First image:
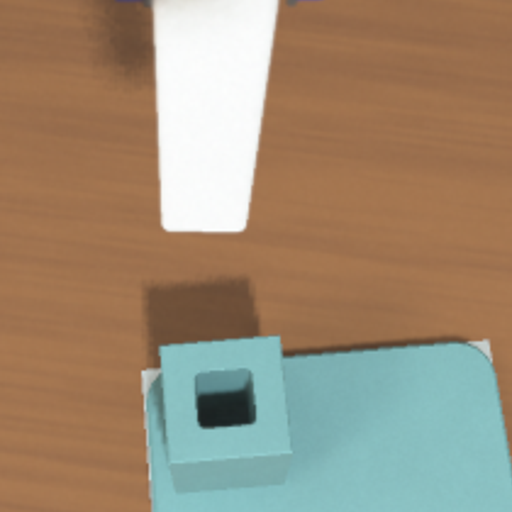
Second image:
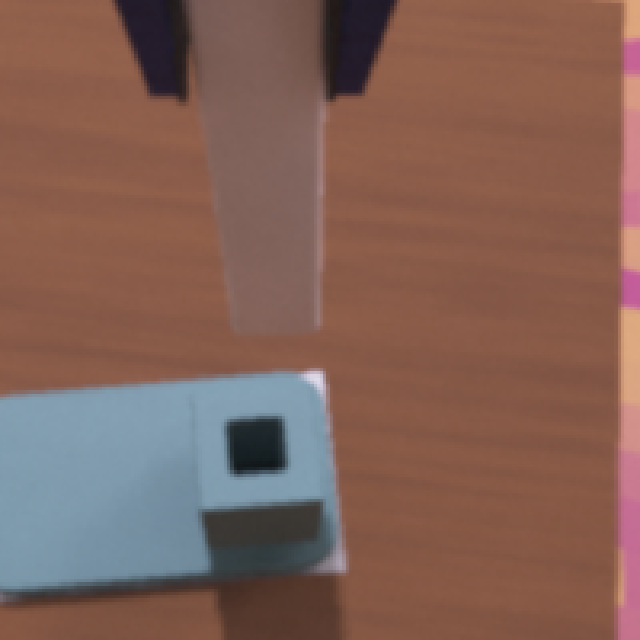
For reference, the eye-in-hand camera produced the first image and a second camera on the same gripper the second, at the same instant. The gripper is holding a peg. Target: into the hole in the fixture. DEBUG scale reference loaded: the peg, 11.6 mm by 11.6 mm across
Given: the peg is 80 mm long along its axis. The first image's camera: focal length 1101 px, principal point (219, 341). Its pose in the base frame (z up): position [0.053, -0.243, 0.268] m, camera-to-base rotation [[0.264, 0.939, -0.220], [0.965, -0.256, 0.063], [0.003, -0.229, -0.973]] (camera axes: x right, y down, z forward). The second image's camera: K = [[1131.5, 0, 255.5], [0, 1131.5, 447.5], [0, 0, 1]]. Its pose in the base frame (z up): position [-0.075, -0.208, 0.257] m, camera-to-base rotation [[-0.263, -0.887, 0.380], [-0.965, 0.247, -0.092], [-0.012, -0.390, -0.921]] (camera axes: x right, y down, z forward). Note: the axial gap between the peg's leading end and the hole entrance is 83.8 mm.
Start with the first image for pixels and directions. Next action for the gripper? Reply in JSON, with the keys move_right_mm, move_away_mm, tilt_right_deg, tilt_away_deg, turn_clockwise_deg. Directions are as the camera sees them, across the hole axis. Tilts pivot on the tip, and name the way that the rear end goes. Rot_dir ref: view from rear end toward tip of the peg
{"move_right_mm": 2.8, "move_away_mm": -6.5, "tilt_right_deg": -2, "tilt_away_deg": 0, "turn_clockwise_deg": -5}
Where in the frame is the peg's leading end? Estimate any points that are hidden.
(204, 194)
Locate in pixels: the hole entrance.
(225, 397)
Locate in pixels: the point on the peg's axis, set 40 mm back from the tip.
(212, 27)
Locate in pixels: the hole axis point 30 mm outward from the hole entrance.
(225, 354)
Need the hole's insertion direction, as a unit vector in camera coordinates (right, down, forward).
[0.00, 0.31, 0.95]
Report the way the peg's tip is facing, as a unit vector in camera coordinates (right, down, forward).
[-0.03, 0.31, 0.95]
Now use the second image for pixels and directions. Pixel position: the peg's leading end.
(275, 296)
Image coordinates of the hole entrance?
(256, 445)
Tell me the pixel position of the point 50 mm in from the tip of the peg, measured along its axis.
(260, 58)
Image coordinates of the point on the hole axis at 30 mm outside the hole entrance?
(255, 394)
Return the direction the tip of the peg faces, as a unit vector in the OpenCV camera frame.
[0.04, 0.31, 0.95]
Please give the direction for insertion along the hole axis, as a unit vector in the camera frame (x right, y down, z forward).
[0.00, 0.31, 0.95]
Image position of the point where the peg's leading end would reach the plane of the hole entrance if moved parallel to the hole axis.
(270, 475)
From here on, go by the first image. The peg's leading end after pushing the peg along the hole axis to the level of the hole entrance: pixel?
(211, 368)
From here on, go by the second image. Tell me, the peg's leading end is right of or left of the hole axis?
right
